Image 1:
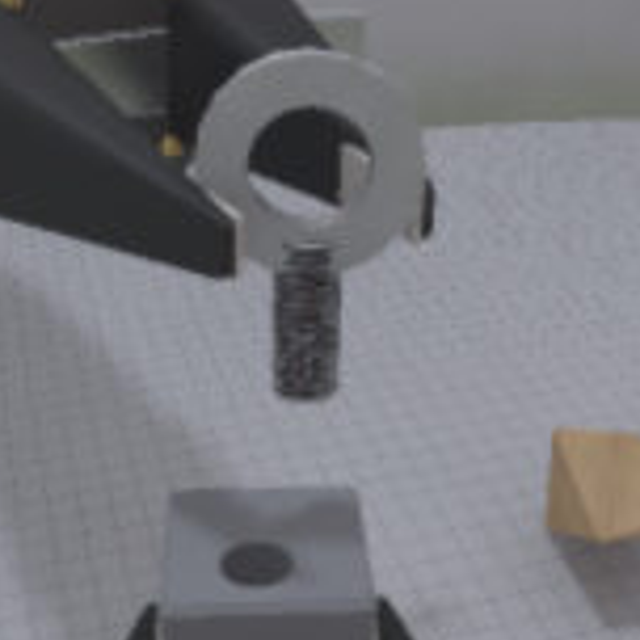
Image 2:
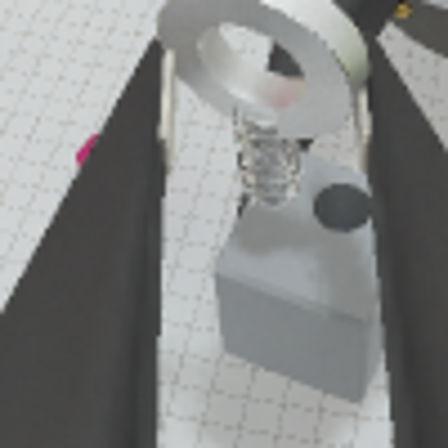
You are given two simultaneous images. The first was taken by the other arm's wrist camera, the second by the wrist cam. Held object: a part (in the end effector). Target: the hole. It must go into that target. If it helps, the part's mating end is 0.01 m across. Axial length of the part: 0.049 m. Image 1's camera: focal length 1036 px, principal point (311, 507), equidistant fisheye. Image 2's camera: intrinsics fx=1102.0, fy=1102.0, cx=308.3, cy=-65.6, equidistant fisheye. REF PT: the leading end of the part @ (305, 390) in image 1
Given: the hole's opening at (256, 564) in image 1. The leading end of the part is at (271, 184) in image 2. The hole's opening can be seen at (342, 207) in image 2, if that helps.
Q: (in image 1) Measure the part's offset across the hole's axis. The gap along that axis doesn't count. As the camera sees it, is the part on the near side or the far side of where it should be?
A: the far side

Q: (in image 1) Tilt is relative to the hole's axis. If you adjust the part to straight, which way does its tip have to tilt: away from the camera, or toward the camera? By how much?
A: Away from the camera, 2 degrees

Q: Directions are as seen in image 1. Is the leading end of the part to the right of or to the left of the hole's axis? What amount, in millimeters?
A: right, 7.5 mm

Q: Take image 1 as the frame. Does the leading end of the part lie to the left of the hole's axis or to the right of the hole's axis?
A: right
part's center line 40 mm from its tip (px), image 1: (310, 117)
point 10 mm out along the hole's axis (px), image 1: (254, 507)
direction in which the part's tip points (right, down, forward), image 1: [-0.02, 0.84, 0.53]
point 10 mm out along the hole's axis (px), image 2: (344, 176)
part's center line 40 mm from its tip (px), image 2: (258, 23)
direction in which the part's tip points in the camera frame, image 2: [0.02, 0.72, 0.70]
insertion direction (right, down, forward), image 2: [-0.01, 0.74, 0.68]
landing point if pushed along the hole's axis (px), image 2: (273, 250)
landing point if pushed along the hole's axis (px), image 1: (305, 509)
